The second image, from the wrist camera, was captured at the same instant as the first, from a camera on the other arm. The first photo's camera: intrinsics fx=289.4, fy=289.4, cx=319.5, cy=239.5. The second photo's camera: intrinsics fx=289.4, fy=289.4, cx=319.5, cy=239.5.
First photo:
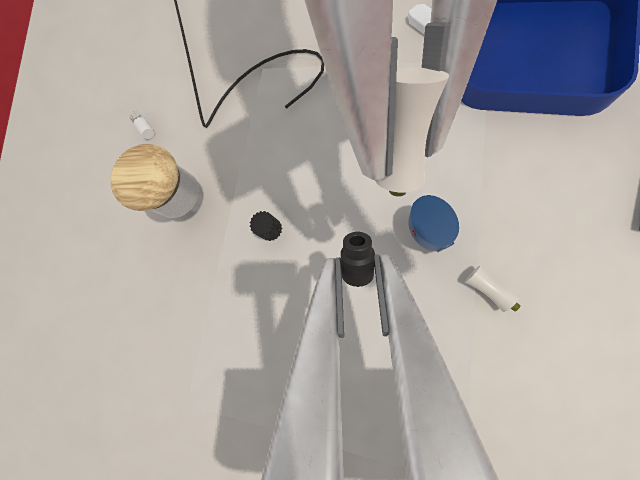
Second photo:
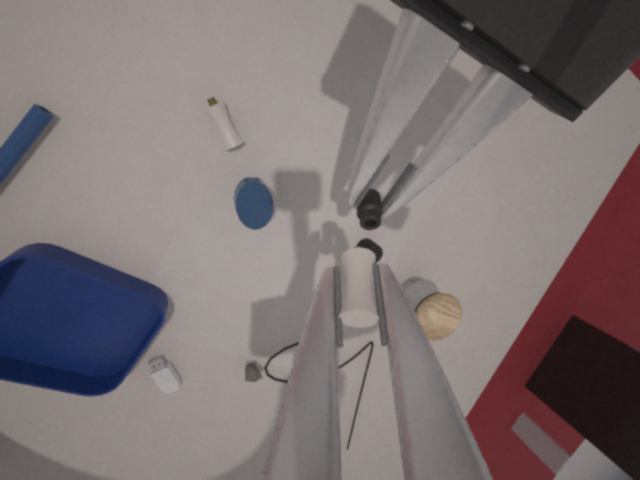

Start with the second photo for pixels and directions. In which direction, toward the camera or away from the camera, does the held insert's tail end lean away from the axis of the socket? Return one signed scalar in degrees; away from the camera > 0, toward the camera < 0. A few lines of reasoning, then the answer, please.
Leading end at [358, 249]
30 mm back along its center line: [358, 304]
If it were straight, that would be at [361, 305]
The difference has a component of 0.9 px toward the camera
At about 1.03 px/mm, that's 0.9 / 1.03 = 0.9 mm
Its tail end leans asin(0.9 / 30) = 2° that way, so its leading end points away from the camera
Final answer: -2
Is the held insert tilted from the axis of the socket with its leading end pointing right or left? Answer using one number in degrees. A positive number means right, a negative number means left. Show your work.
Leading end at [358, 249]
30 mm back along its center line: [358, 304]
If it were straight, that would be at [361, 305]
The difference has a component of 2.5 px left
At about 2.33 px/mm, that's 2.5 / 2.33 = 1.1 mm
Its tail end leans asin(1.1 / 30) = 2° that way, so its leading end points right
Final answer: 2
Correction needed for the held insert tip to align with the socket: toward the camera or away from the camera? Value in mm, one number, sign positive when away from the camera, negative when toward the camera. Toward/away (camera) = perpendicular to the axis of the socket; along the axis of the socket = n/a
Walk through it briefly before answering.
The second photo: leading end at [358, 249], socket at [370, 223]
The first photo: leading end at [397, 192], socket at [357, 240]
Let g be the gap along the axis, d the offset away from the second photo's camera, and s the offset to the right in the second photo
s ≈ -7.6 mm
In the second photo it looks 12.2 mm out along the axis: 0.75 g + 0.66 d + 0.02 s = 12.2
In the first photo it looks 14.2 mm across the axis (right is positive): -0.63 d - 0.78 s = 14.2
Solving: g = 28.0 mm, d = -13.1 mm
Final answer: 13.1
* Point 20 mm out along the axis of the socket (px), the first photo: [356, 202]
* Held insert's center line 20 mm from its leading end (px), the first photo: [406, 136]
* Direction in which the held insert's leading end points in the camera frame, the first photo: [0.05, 0.74, 0.67]
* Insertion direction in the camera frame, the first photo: [0.09, 0.74, 0.67]
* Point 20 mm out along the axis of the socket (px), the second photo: [373, 251]
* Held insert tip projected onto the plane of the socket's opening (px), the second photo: [356, 209]
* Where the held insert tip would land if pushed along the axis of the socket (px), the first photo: [391, 249]
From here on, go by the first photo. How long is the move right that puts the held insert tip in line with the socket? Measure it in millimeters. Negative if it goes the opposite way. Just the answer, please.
-14.6
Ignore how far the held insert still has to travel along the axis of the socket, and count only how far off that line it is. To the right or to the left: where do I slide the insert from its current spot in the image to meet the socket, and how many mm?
To the left, 14.6 mm
